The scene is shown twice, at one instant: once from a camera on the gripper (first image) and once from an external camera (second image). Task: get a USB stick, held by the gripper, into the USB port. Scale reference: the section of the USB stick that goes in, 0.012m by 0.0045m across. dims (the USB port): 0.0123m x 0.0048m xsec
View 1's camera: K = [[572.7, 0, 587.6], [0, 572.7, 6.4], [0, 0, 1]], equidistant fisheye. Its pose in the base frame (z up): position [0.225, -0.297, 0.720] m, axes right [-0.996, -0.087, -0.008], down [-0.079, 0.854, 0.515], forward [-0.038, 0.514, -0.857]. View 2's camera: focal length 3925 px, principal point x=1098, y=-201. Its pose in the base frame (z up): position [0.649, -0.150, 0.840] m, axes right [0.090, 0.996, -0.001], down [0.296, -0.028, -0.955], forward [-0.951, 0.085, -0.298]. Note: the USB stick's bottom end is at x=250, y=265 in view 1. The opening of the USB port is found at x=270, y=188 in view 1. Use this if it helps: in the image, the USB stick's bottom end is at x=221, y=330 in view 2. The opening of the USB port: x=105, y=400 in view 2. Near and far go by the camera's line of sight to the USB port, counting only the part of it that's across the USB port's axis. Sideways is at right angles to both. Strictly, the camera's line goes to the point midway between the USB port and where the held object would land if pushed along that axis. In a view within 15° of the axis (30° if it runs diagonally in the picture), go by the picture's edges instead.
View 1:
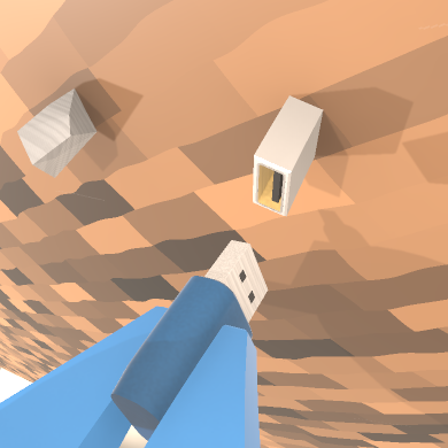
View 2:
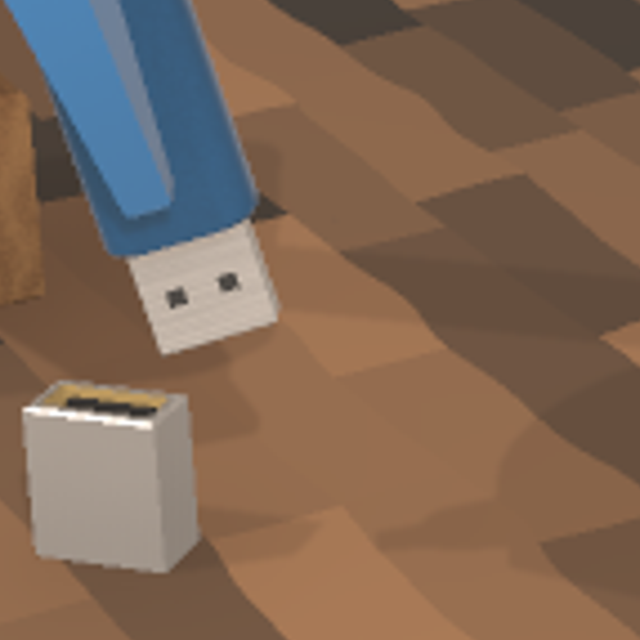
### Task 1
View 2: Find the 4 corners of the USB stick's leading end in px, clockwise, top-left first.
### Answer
x=164, y=339, x=280, y=304, x=278, y=322, x=161, y=357
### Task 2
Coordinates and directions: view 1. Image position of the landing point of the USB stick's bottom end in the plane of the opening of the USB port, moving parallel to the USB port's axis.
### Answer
x=267, y=227
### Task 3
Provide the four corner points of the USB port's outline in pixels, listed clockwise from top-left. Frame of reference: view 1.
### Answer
x=259, y=163, x=283, y=174, x=280, y=211, x=257, y=202
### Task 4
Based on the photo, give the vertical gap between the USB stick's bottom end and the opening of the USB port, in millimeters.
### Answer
10 mm
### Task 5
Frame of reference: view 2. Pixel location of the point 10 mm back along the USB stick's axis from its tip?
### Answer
x=190, y=243
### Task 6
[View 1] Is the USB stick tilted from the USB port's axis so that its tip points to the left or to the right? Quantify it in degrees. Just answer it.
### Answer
Right, 8 degrees
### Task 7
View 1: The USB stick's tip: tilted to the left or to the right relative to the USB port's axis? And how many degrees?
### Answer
Right, 8 degrees
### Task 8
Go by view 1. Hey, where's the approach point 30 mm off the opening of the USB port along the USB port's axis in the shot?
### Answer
x=204, y=328
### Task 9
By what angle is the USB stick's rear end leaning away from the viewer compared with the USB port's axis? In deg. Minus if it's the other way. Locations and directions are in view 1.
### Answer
-12
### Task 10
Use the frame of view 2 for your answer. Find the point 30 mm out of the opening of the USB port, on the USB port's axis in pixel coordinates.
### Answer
x=82, y=128
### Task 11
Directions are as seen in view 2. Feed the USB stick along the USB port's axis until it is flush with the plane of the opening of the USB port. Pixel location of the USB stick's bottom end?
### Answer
x=227, y=417
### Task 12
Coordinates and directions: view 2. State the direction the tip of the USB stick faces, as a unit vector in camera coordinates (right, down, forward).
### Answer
[0.24, 0.92, 0.31]
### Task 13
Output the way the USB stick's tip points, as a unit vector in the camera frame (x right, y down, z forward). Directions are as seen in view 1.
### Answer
[-0.01, -0.29, 0.96]
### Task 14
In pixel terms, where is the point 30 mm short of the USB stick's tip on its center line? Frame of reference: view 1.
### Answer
x=175, y=381
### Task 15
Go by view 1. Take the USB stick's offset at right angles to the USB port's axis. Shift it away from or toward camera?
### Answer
Toward
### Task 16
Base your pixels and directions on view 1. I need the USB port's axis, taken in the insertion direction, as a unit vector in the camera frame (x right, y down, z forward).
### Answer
[0.01, -0.51, 0.86]
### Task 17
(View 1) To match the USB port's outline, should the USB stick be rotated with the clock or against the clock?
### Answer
with
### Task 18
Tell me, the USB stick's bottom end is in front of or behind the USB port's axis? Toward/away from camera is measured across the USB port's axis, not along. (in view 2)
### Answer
In front
